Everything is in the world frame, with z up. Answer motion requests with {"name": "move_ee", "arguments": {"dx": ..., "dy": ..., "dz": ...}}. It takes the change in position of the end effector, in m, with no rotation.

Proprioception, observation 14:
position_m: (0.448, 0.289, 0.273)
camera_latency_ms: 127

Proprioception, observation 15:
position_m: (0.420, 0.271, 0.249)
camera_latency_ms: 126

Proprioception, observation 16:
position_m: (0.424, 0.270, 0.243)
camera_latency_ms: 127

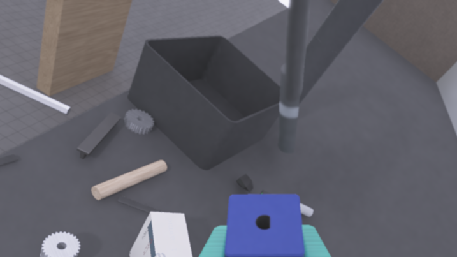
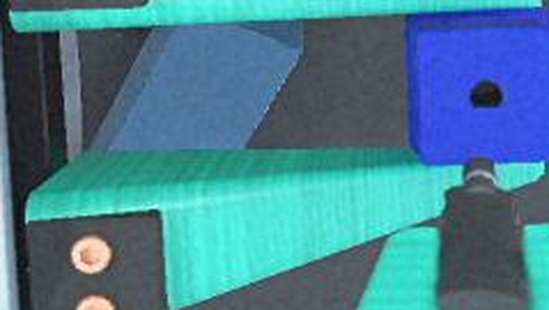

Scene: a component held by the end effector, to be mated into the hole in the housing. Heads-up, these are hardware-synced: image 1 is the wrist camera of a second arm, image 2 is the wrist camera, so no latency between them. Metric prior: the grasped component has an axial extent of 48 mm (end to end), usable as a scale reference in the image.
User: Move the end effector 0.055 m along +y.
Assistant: {"name": "move_ee", "arguments": {"dx": 0.000, "dy": 0.055, "dz": 0.000}}
